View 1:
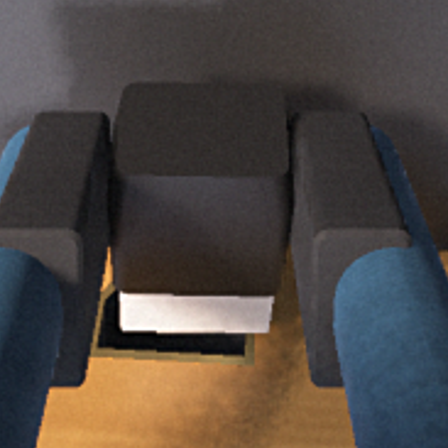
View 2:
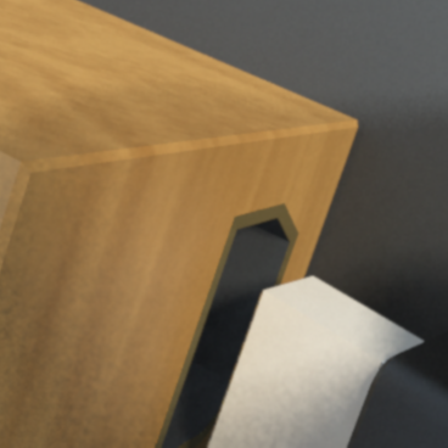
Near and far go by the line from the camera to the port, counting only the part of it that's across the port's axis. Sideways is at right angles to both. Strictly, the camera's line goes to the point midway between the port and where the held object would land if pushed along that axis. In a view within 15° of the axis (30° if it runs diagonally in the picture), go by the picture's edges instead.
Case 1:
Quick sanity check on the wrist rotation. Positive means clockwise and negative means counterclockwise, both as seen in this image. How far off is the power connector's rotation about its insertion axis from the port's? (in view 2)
-3°
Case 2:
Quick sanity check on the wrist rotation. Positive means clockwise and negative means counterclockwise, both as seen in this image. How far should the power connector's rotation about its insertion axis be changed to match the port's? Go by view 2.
3°
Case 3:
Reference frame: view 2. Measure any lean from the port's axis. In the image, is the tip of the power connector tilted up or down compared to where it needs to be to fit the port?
up
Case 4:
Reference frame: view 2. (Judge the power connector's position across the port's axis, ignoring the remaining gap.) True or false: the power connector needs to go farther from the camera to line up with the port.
False
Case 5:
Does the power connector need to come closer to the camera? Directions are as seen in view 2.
Yes.
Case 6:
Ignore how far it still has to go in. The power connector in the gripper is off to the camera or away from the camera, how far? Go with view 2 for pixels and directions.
Away from the camera, 1.6 mm.
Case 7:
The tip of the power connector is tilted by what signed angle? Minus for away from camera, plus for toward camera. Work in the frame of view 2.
-7°
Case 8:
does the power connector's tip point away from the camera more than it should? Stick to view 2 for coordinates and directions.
yes
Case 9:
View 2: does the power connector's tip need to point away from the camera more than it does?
no
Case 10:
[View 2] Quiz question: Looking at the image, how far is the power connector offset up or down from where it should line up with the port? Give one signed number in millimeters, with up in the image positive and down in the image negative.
-2.4 mm
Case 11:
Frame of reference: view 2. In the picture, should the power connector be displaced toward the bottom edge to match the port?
No
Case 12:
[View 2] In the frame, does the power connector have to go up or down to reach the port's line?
It has to go up in the frame.
